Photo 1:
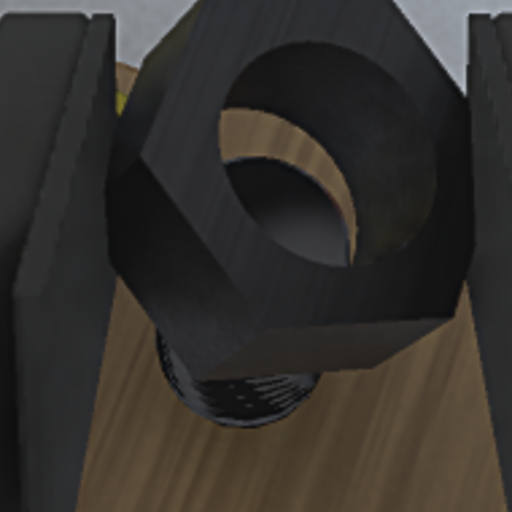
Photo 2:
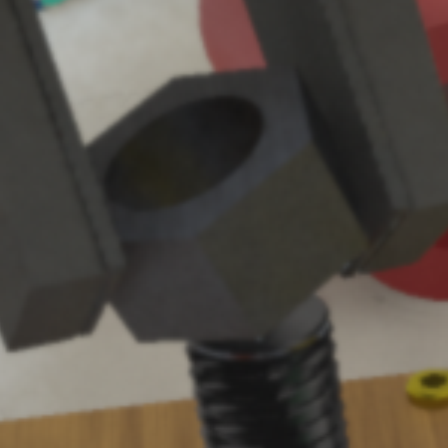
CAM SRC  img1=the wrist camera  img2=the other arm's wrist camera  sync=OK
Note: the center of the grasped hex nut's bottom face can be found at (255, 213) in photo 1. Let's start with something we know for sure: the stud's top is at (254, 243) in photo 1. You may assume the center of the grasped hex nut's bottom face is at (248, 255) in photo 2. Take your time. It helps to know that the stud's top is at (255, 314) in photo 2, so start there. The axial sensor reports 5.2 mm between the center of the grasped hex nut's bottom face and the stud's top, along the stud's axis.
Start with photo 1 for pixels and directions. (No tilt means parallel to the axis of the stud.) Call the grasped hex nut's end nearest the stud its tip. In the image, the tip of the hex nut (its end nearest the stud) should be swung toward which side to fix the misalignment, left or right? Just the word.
right
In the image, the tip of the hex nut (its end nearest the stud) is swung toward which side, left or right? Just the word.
left
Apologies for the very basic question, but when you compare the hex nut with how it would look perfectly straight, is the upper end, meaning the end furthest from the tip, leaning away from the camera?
Yes
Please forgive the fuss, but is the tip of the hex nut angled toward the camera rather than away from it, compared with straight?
Yes
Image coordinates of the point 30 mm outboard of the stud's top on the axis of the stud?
(280, 34)
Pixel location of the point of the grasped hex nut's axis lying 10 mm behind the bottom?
(328, 152)
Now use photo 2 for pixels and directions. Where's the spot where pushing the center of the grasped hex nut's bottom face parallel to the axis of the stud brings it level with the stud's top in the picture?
(258, 314)
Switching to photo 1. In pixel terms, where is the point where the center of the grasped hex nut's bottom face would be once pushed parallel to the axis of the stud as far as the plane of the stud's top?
(251, 243)
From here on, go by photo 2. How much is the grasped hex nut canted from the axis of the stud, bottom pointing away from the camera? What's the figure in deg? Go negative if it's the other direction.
+8
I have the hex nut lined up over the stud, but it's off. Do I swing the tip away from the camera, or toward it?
Toward the camera.
